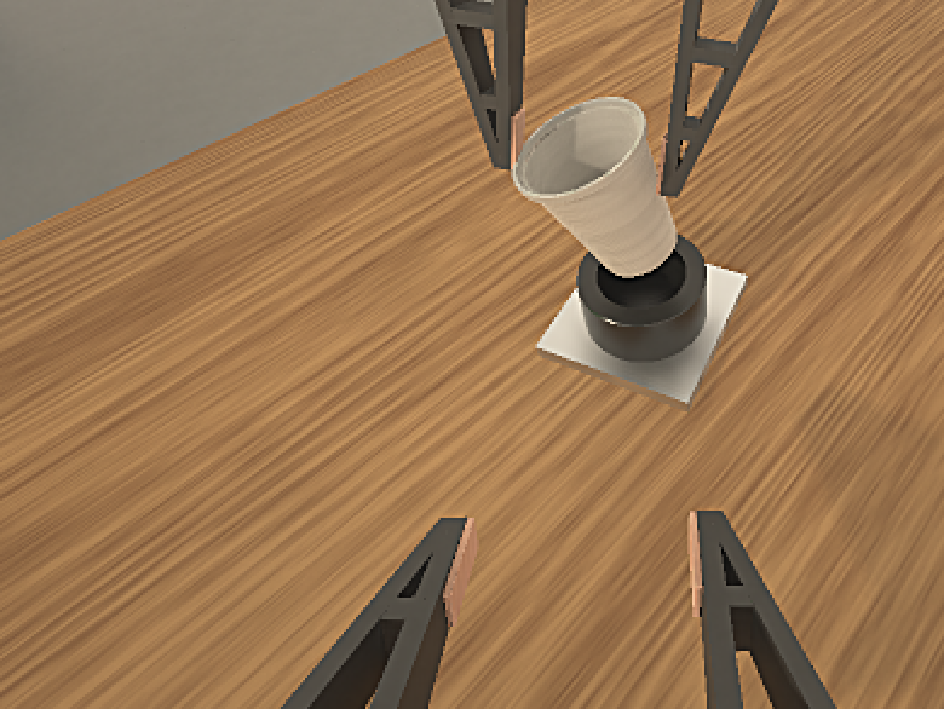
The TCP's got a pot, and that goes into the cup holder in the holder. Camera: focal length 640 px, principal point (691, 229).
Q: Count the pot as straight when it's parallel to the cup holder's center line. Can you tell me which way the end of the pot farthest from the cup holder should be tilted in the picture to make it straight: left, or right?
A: Right
